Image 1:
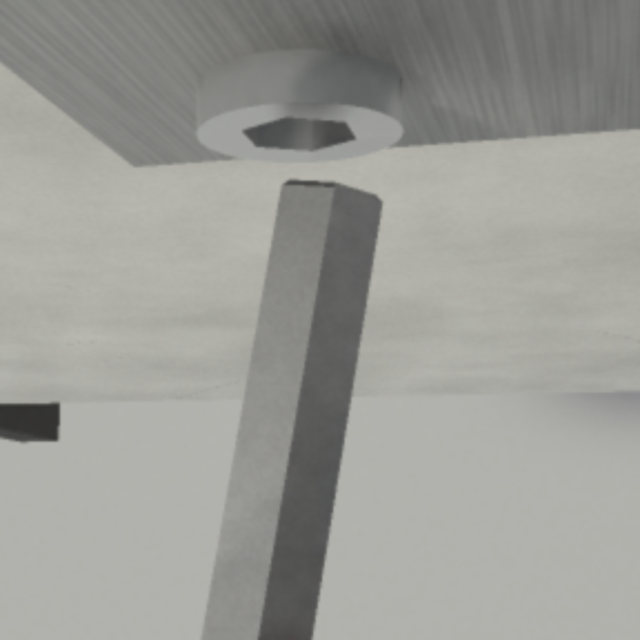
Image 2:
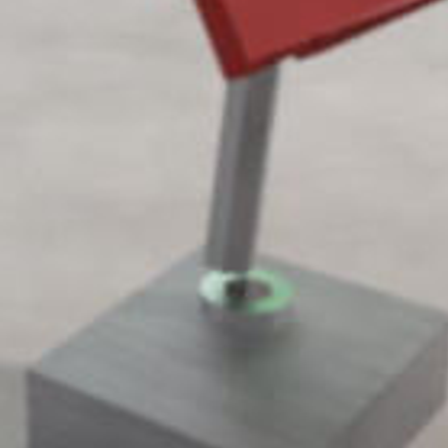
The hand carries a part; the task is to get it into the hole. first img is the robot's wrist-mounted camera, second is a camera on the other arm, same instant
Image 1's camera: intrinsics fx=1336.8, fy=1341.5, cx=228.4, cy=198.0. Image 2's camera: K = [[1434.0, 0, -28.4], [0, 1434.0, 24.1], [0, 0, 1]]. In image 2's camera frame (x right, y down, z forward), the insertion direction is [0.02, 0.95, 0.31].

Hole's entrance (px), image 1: (299, 134)
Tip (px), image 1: (331, 192)
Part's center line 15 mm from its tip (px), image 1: (294, 408)
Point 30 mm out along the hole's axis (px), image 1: (305, 591)
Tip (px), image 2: (228, 267)
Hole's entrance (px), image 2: (247, 289)
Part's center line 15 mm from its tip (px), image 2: (241, 172)
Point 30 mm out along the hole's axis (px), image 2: (255, 106)
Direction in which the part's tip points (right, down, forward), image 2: [-0.09, 0.98, 0.17]
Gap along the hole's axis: 3.5 mm
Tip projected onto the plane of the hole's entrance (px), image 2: (227, 288)
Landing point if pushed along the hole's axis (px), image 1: (330, 143)
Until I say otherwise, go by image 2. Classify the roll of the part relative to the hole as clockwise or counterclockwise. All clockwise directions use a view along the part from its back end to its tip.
Clockwise
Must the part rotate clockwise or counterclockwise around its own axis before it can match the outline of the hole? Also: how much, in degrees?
15 degrees counterclockwise
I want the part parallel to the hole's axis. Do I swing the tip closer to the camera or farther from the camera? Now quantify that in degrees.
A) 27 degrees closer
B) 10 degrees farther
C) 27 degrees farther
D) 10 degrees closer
B
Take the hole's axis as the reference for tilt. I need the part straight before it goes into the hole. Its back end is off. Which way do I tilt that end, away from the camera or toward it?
Toward the camera.
